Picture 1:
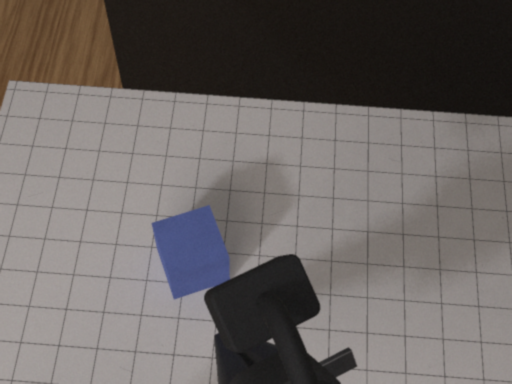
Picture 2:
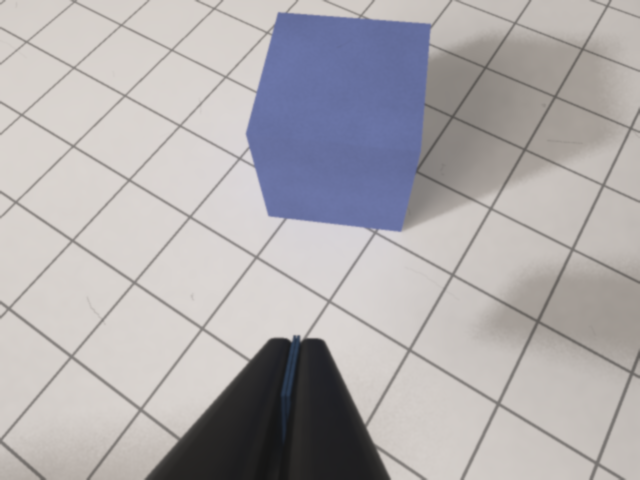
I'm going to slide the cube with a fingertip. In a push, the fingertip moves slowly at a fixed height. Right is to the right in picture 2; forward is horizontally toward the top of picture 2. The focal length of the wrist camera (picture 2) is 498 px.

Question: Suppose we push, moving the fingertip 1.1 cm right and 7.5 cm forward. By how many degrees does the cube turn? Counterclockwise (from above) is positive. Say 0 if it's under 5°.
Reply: 0

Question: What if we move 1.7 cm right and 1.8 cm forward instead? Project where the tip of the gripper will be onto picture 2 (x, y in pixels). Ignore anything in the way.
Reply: (369, 292)

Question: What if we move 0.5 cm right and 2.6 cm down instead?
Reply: (323, 387)
